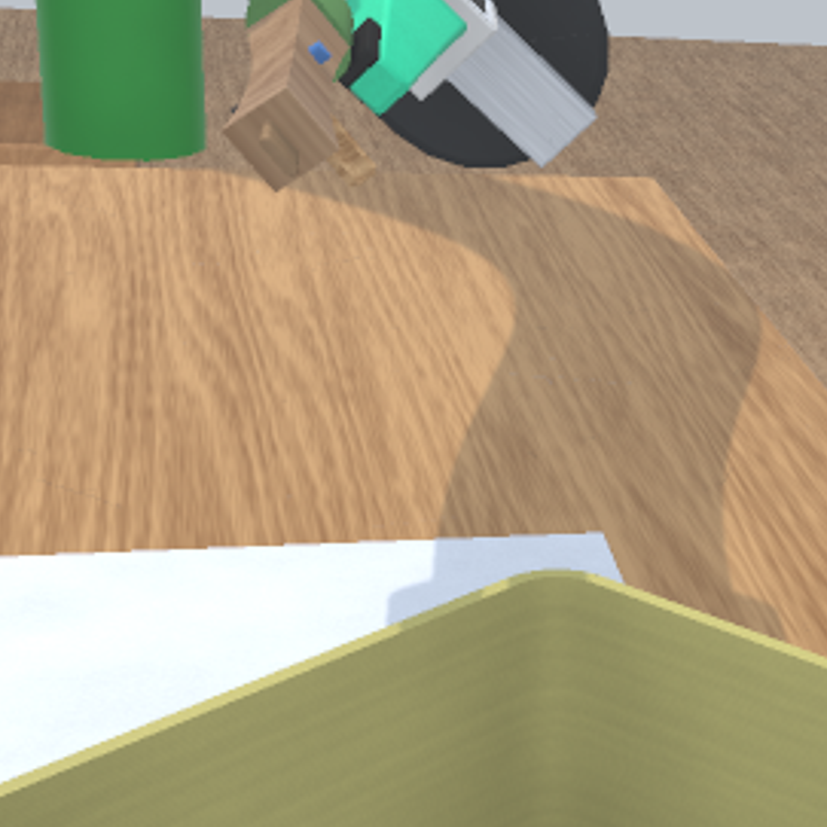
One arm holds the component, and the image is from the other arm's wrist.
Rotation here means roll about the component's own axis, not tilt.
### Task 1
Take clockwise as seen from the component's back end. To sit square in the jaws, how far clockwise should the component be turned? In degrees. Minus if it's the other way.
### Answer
8
